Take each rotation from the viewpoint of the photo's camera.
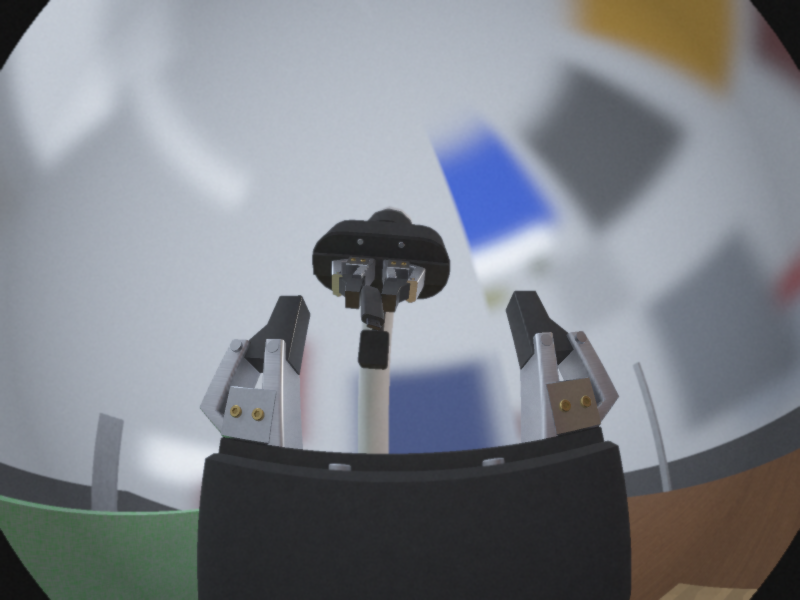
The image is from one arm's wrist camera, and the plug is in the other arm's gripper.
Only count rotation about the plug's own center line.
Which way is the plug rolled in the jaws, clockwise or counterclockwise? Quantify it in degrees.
clockwise, 19°
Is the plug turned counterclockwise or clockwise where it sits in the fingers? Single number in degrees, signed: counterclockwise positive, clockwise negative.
-19
